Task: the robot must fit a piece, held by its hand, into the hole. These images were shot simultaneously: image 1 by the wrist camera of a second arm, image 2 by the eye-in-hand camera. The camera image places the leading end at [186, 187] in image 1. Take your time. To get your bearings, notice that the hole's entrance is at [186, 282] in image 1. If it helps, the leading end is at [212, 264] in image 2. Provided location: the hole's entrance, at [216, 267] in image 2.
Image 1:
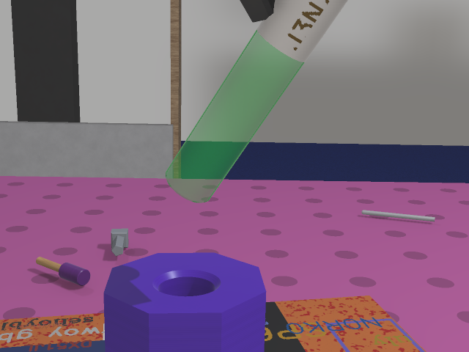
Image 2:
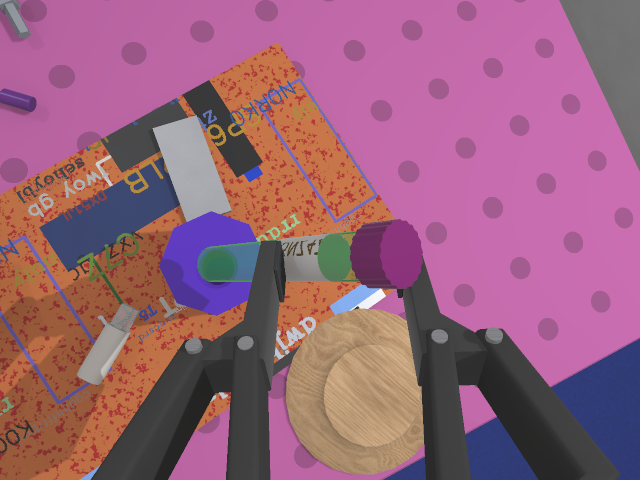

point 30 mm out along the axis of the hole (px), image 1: [187, 199]
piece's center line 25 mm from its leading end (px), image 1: [225, 129]
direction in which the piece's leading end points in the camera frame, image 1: [-0.53, 0.75, 0.40]
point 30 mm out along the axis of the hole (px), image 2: [212, 264]
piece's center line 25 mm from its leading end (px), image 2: [240, 262]
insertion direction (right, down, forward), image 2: [-0.16, 0.11, 0.98]
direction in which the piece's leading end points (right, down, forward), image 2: [-0.68, 0.07, 0.73]
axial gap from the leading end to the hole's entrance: 34.6 mm
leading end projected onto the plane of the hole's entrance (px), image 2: [216, 267]
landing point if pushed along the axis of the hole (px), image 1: [186, 282]
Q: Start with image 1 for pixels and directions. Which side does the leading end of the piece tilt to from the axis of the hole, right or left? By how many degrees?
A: 29 degrees left
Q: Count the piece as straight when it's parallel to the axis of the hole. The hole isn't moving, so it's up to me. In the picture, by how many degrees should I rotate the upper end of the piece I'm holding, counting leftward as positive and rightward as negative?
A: 29°
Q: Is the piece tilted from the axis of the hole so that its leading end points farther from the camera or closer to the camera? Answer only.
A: farther
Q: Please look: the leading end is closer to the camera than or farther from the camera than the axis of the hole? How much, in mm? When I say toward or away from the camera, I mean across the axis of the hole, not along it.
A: 0.3 mm closer
